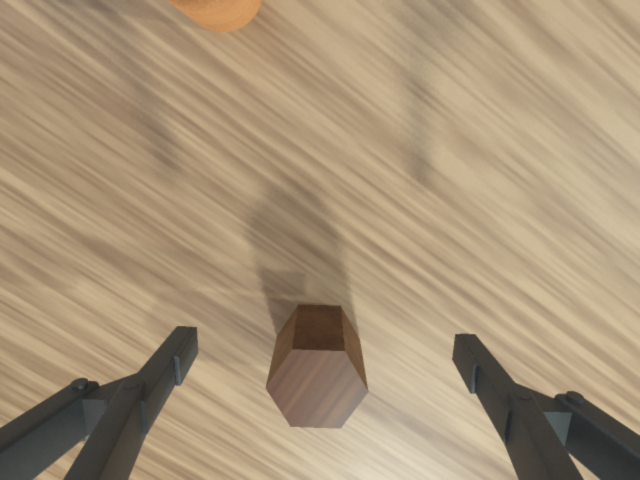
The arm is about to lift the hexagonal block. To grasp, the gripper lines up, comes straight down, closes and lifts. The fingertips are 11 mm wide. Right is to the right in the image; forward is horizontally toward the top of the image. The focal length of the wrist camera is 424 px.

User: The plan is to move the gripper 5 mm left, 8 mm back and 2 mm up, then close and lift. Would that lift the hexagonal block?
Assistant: No.

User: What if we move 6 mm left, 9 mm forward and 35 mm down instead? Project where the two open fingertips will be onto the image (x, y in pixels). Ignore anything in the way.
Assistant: [205, 285] and [420, 290]

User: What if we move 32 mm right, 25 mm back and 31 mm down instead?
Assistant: [286, 354] and [496, 359]
